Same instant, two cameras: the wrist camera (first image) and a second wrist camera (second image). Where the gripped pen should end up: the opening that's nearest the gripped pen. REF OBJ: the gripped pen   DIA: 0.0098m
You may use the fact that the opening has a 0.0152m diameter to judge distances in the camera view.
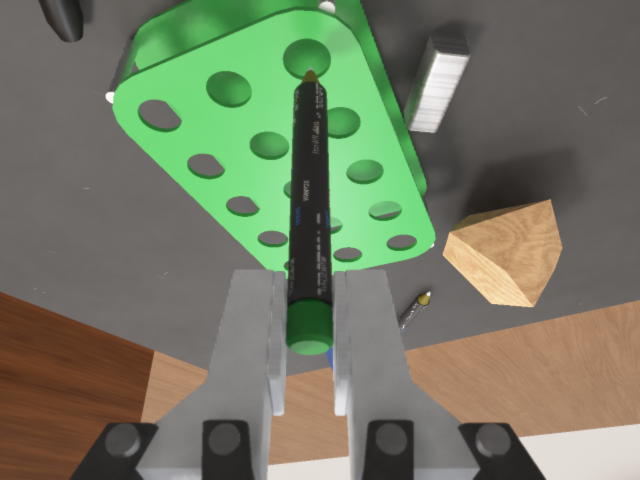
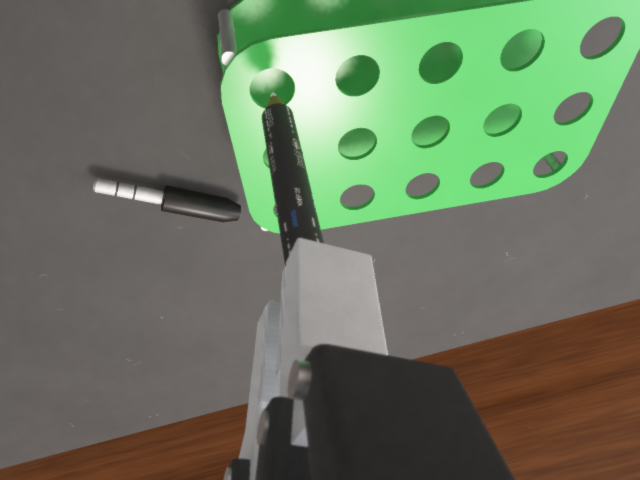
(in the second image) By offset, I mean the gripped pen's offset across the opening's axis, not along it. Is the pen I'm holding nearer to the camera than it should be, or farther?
It's nearer than it should be.
